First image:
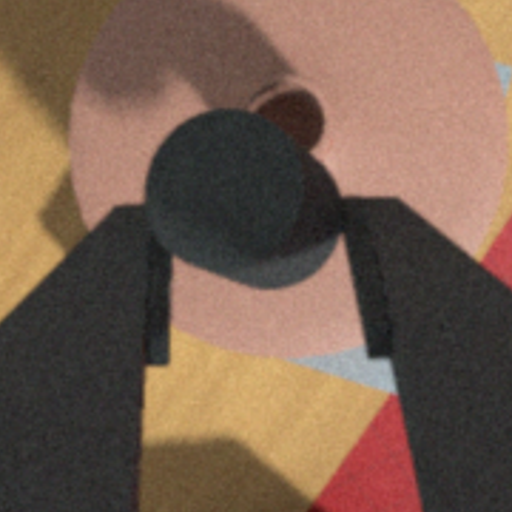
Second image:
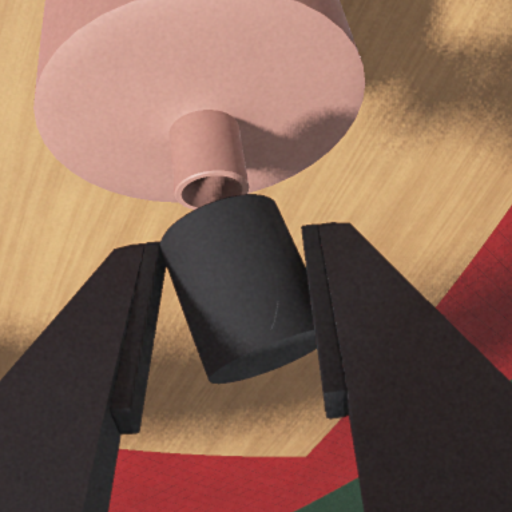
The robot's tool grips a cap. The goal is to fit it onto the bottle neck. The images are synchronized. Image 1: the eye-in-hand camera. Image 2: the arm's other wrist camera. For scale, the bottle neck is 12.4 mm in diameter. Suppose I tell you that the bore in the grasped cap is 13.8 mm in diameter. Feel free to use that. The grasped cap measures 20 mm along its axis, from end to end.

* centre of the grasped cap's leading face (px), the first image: [271, 216]
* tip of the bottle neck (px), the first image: [284, 121]
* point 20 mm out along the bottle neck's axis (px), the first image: [279, 100]
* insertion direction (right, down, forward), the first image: [0.09, 0.24, 0.97]
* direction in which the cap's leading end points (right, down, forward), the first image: [0.30, 0.32, 0.90]
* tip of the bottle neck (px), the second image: [212, 192]
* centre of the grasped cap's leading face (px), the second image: [218, 226]
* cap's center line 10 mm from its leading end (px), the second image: [244, 290]
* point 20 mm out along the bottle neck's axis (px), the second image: [227, 304]
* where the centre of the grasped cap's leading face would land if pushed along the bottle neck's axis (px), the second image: [208, 148]
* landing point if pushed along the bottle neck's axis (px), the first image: [275, 223]
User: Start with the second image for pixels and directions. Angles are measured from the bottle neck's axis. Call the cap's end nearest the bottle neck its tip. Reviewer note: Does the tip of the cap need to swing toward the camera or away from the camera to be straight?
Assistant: The tip needs to swing 4° away from the camera.
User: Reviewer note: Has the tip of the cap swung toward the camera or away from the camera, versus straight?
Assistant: The tip has swung 4° toward the camera.
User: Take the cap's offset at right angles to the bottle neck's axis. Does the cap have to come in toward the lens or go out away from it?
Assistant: out
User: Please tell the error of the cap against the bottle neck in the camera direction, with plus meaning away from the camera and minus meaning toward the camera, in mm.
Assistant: -12.8 mm
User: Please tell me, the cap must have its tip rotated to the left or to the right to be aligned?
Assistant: To the right.
